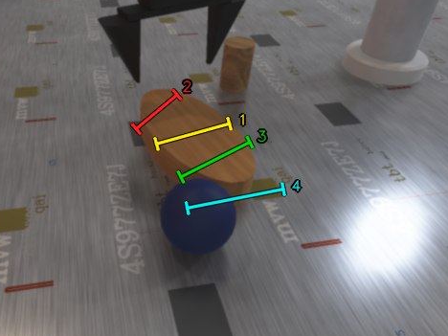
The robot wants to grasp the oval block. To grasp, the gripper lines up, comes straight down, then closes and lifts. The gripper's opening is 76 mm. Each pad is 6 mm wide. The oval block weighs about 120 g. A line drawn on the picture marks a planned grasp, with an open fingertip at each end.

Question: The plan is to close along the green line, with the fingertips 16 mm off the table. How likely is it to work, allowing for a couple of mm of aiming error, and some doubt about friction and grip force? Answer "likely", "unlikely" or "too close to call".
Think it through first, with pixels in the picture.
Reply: Open fingertips: (180, 177) and (249, 142)
Way in: clear.
The fingers overlap it by 8 mm from their tips.
Width at the pads: 61 mm
Once gripped, the pads press on it about 15° from head-on.
Weight: about 120 g
Center of mass: (191, 140), 36 mm horizontally from the middle of where it's gripped
The pads can hold that.
Answer: likely
